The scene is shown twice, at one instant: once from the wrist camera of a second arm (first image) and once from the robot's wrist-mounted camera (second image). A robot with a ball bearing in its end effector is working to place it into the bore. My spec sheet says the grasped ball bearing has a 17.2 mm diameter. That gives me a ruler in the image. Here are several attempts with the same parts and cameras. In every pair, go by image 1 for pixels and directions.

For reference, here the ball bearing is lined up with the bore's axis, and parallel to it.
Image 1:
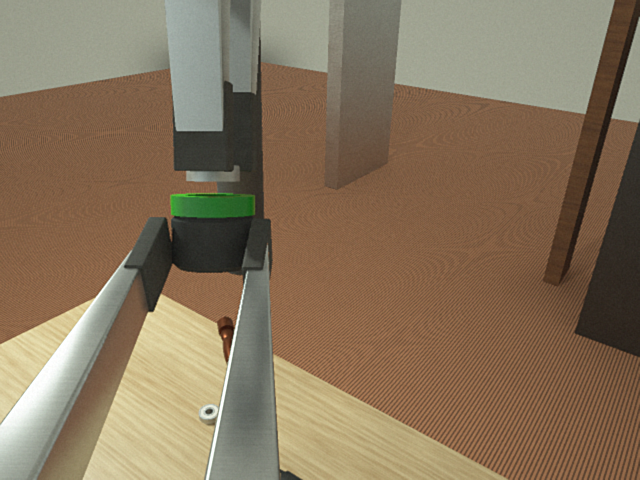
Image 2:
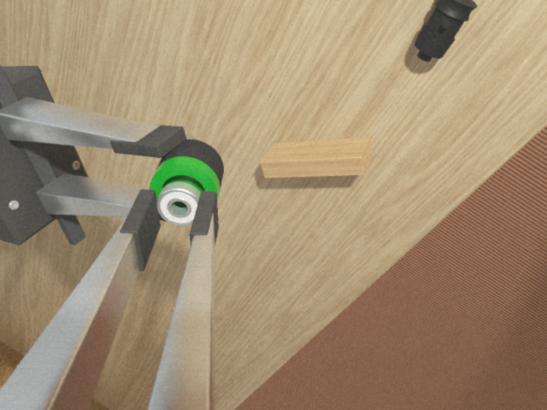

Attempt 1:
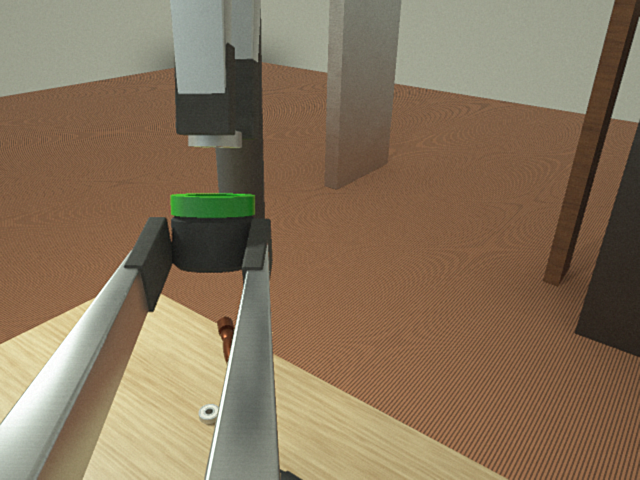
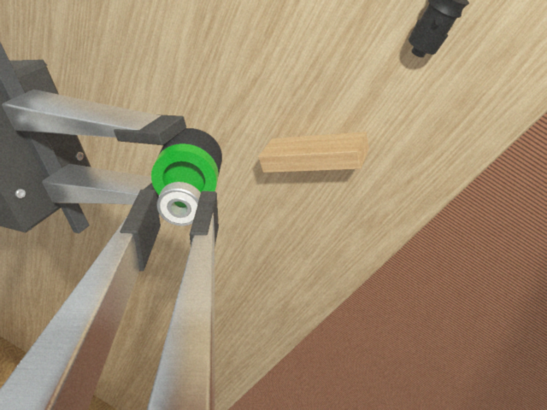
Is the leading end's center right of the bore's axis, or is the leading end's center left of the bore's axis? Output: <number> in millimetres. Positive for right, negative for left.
1

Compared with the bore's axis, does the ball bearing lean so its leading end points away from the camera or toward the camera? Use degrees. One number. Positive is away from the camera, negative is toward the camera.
0

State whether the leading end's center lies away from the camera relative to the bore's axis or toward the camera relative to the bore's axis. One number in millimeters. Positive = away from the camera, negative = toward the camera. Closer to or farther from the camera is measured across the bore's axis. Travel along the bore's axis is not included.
2

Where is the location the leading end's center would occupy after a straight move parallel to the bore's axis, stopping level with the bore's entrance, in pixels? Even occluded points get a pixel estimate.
(215, 195)

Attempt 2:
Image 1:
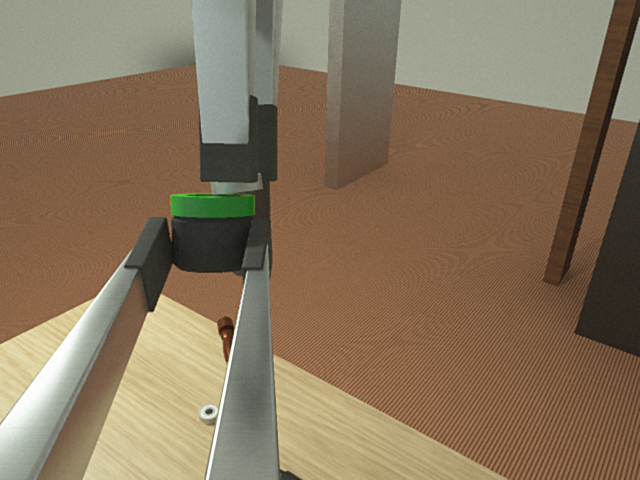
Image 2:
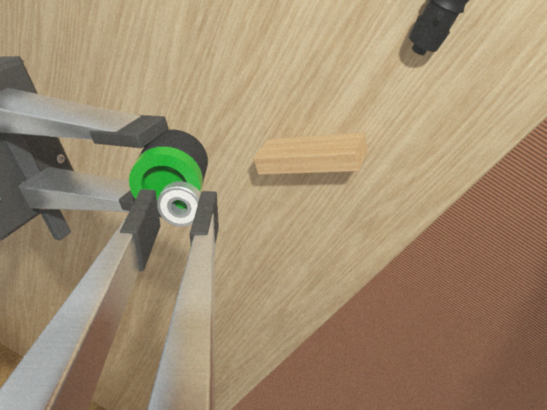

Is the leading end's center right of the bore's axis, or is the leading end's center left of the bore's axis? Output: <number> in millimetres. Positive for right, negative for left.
8

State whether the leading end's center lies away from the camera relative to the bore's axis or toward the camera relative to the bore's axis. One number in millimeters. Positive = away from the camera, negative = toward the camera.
4

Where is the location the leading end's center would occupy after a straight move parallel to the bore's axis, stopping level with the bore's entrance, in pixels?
(237, 194)

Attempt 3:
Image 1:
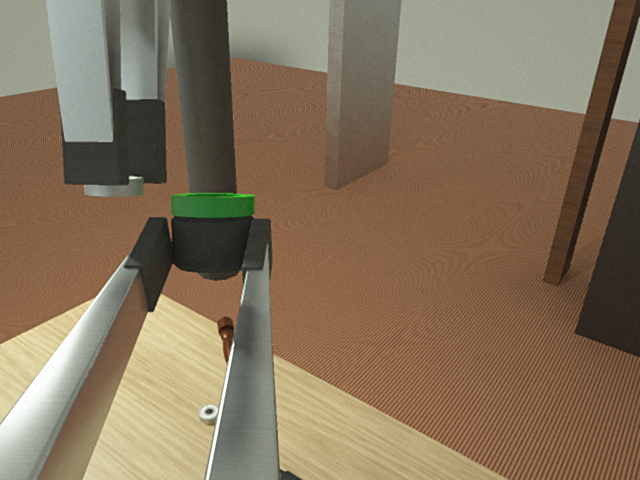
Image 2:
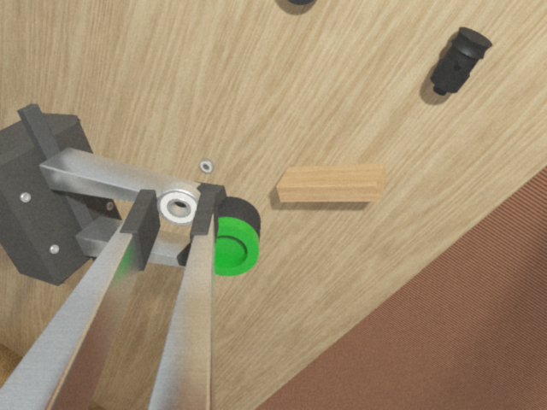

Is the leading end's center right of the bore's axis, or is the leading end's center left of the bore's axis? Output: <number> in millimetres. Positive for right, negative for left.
-30

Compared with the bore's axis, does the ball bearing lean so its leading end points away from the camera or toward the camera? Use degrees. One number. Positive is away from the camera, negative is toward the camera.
3

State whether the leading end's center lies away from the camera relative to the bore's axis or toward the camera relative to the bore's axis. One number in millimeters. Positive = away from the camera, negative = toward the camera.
-3

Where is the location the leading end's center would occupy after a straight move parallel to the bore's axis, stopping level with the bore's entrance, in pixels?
(114, 195)
